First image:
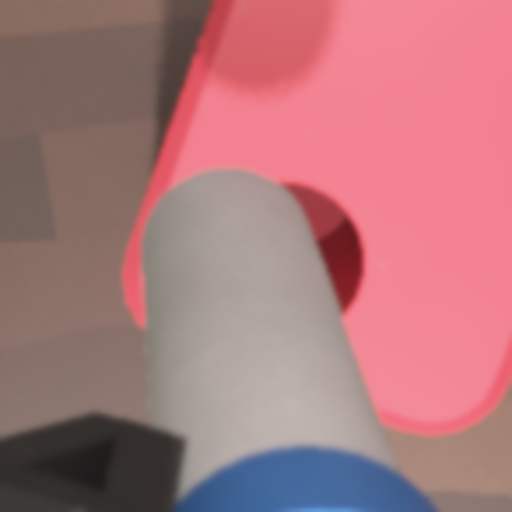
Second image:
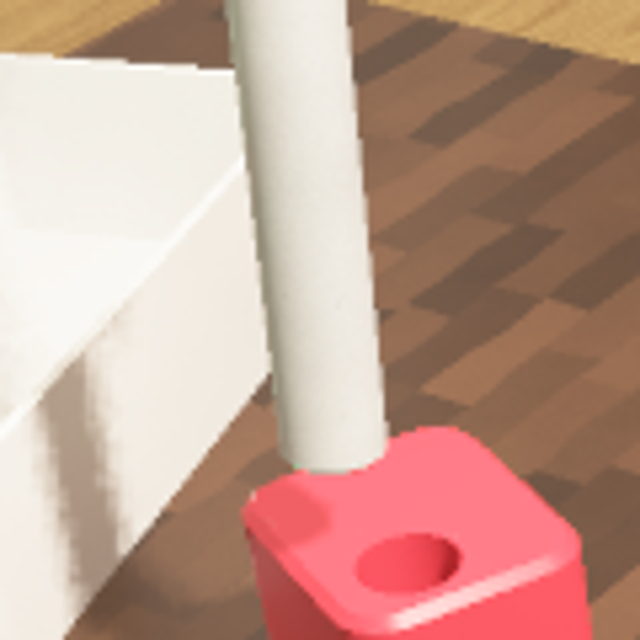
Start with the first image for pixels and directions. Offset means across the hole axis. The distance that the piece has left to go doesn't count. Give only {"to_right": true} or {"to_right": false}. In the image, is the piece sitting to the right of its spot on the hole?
{"to_right": false}

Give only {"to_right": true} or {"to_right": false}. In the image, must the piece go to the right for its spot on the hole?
{"to_right": true}

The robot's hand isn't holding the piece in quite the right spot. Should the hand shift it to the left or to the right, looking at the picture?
It should shift it to the right.

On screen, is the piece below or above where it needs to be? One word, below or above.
above

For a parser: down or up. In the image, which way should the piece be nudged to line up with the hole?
down

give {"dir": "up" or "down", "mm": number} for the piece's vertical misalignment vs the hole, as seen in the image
{"dir": "up", "mm": 7.0}

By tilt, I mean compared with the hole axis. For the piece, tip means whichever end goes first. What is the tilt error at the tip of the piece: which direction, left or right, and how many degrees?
Left, 5°

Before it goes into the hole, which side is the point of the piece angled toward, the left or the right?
It's angled toward the left.

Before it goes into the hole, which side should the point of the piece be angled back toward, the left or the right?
It should be angled back toward the right.
